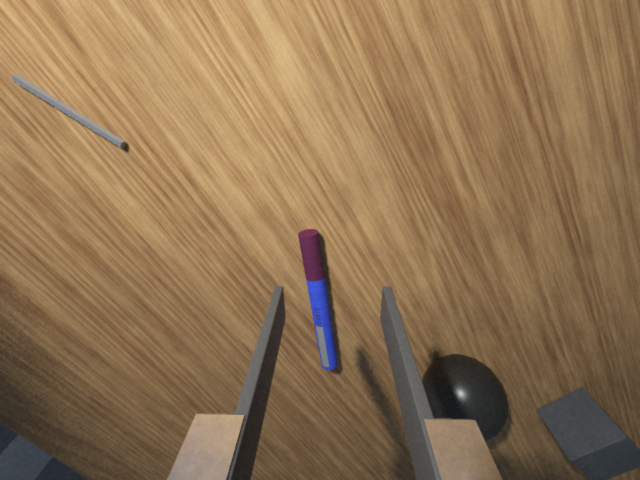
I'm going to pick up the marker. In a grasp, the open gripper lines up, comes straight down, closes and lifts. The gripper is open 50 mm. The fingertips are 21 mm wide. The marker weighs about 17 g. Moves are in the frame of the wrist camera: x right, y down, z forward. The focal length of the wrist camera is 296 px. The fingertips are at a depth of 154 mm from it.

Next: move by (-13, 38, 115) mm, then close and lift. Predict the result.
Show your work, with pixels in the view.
Open fingertips: (285, 316) and (340, 316)
Their height above the table: 6 mm
Way in: clear.
The fingers overlap it by 10 mm from their tips.
Width at the pads: 16 mm
Once gripped, the pads press on it head-on.
Weight: about 17 g
Center of mass: (319, 305), 15 mm horizontally from the middle of where it's gripped
The pads can hold that.
Answer: It's held firmly, and lifts cleanly.
